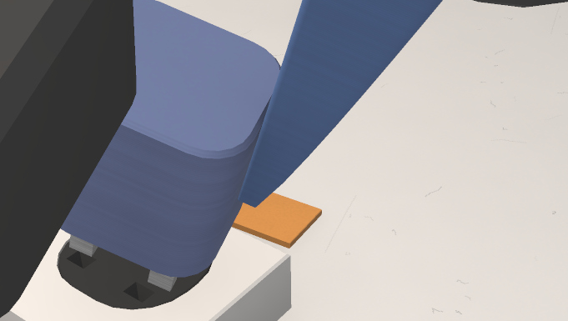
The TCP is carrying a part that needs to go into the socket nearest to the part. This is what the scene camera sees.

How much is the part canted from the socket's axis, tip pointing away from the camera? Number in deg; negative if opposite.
18

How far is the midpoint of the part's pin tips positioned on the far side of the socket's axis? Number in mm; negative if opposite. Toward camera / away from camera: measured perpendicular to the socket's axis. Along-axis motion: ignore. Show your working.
Tip at (138, 238), socket at (135, 256)
Gap along the axis ≈ 7.5 mm
Pushed straight in, it lands at (141, 260)
Its miss has a component of 4.5 px towards the camera
Scale that way ≈ 2.34 px/mm
Offset = 4.5 / 2.34 = 1.9 mm
=> -1.9

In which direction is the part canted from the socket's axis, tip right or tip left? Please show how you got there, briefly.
Tip at (138, 238)
50 mm back along its center line: (165, 108)
If it were straight, that would be at (115, 69)
The difference has a component of 43.1 px right
At about 4.47 px/mm, that's 43.1 / 4.47 = 9.6 mm
Its top leans asin(9.6 / 50) = 11° that way, so its tip points left
=> left

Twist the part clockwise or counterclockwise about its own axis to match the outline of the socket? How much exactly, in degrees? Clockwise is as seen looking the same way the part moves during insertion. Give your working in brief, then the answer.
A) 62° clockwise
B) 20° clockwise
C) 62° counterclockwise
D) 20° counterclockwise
Across its tip, its midline runs from (90, 216) to (187, 259)
Matched to the socket, that would run from (101, 205) to (177, 272)
So it's rolled about 20° counterclockwise
=> B

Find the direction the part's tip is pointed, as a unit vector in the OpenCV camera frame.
[-0.25, 0.63, 0.74]
